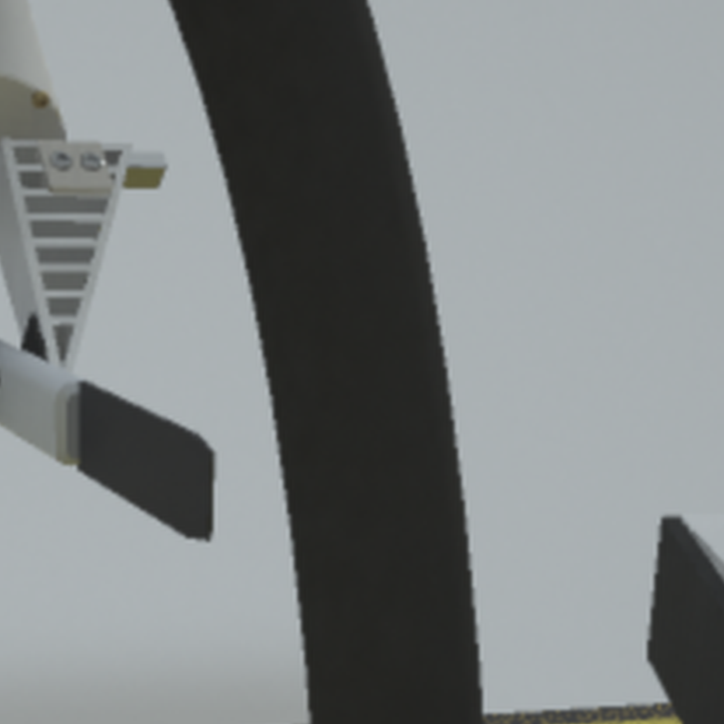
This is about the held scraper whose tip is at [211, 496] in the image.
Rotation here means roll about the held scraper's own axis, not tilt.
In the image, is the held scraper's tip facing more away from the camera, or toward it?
Toward
